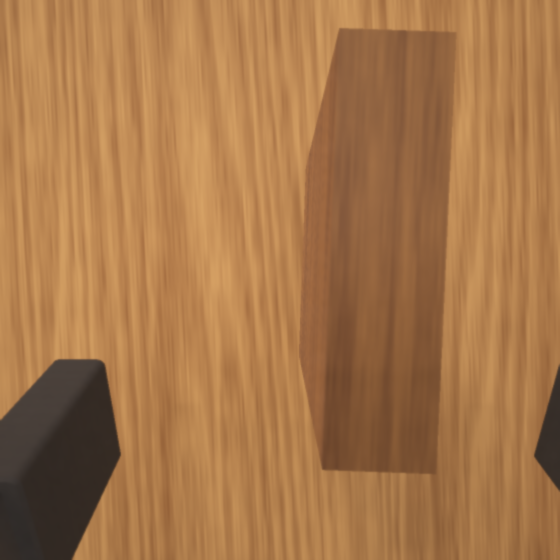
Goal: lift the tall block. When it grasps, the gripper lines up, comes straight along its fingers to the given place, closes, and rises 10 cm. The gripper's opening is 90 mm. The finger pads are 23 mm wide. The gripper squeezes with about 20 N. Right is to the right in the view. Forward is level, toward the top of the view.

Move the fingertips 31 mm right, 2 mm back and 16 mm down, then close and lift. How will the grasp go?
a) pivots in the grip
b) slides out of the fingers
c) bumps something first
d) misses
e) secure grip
e
